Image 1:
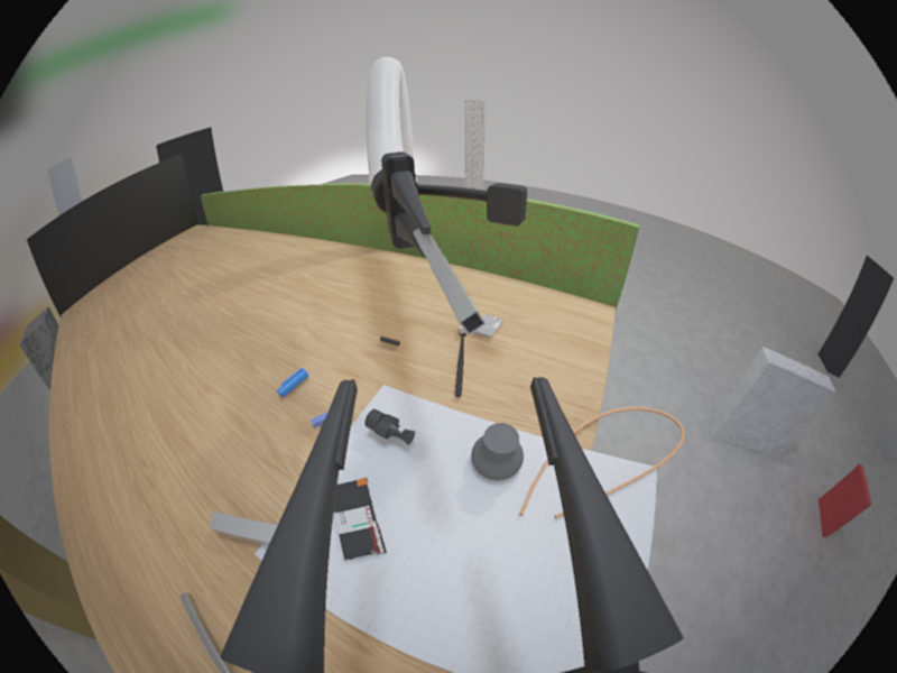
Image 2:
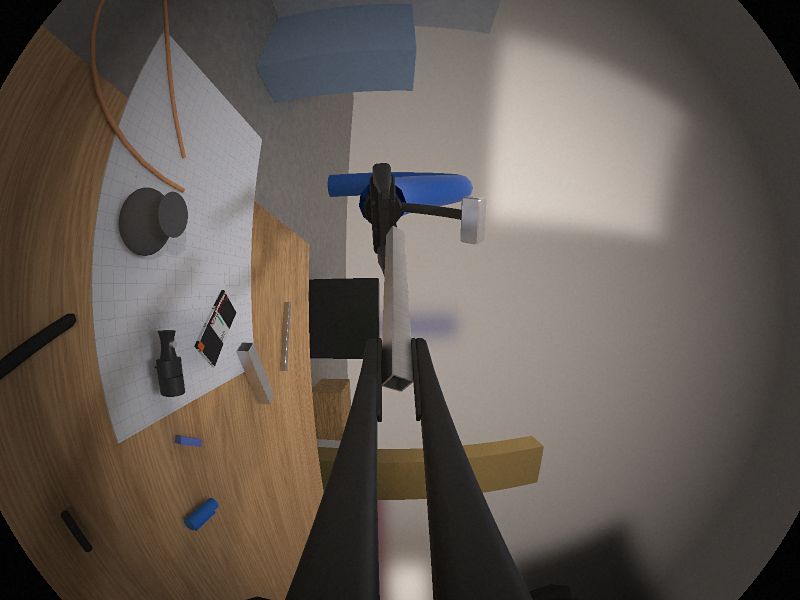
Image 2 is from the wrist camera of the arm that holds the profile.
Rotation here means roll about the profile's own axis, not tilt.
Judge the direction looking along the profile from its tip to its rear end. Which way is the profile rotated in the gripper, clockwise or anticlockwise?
Anticlockwise
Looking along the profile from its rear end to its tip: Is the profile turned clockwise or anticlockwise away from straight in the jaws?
Clockwise
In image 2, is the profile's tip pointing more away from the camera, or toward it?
Away
